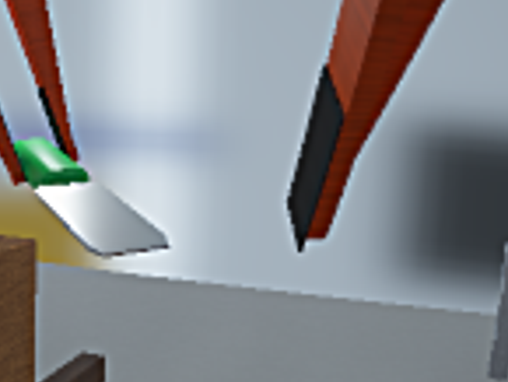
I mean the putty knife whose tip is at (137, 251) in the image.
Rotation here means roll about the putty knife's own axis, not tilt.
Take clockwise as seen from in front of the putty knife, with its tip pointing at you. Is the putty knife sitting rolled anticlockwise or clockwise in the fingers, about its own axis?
clockwise

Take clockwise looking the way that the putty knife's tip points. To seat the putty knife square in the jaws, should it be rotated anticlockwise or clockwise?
clockwise
